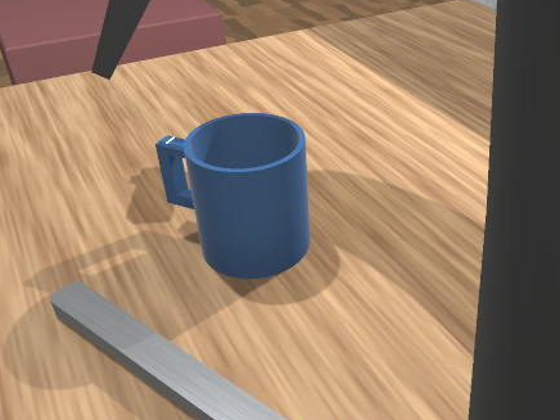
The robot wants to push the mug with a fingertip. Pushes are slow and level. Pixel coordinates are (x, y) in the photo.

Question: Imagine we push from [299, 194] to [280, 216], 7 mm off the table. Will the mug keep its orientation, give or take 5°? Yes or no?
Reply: No
